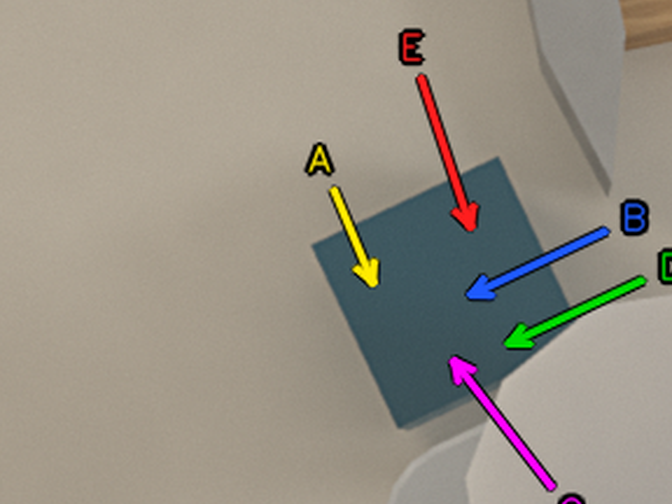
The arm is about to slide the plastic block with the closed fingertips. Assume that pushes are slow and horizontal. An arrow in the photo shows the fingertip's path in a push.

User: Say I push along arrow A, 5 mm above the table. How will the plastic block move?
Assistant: It slides, and turns counterclockwise by about 15° (seen from above).
